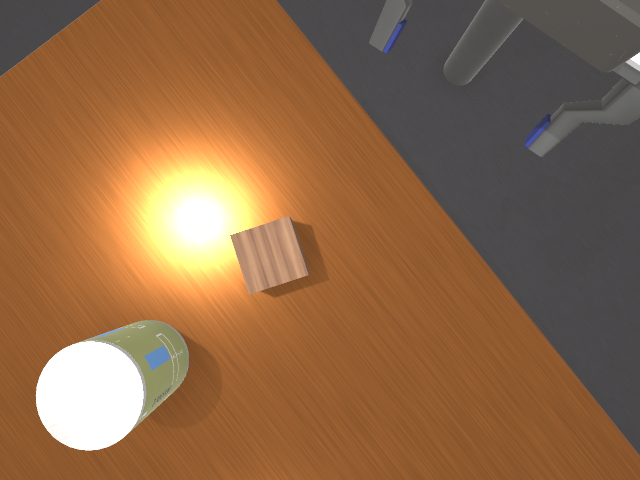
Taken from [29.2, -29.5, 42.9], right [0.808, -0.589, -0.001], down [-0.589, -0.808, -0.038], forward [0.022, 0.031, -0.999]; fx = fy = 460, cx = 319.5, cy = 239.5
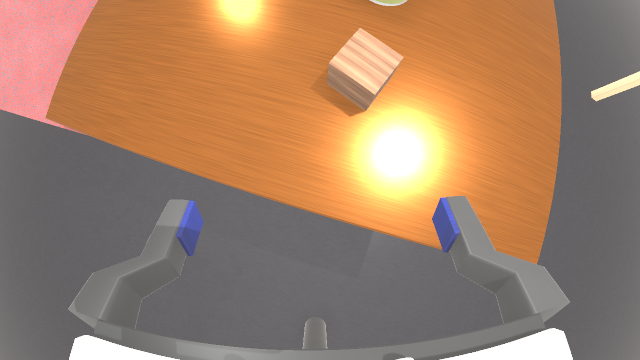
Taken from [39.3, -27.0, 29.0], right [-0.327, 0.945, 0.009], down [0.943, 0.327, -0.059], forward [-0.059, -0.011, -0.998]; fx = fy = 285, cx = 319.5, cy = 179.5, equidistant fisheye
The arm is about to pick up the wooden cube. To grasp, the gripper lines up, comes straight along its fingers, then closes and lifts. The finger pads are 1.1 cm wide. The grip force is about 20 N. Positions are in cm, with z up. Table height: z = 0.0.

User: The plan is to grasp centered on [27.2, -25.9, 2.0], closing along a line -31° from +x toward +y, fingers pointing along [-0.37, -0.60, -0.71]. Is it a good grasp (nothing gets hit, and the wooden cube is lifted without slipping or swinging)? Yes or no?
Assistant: Yes
